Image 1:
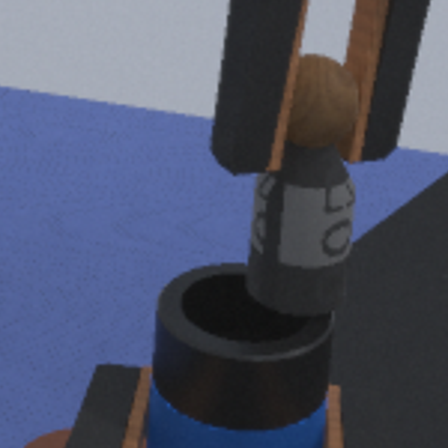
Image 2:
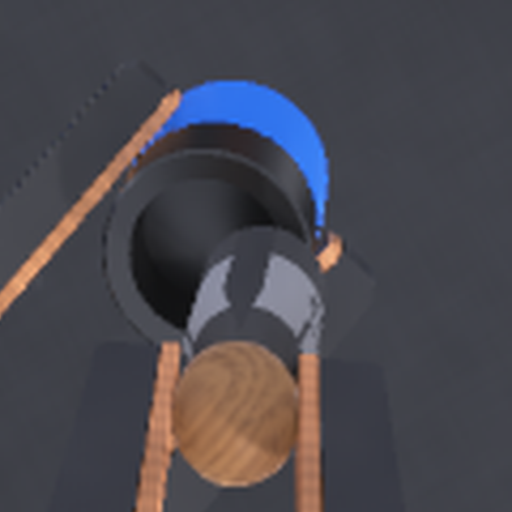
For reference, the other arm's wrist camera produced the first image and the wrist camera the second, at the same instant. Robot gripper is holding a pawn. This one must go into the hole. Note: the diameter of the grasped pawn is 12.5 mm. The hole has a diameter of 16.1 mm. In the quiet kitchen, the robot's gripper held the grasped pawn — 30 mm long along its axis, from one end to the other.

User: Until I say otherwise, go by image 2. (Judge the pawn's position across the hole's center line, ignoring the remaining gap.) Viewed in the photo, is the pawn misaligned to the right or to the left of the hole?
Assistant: Right

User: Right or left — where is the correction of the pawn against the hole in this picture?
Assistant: Left
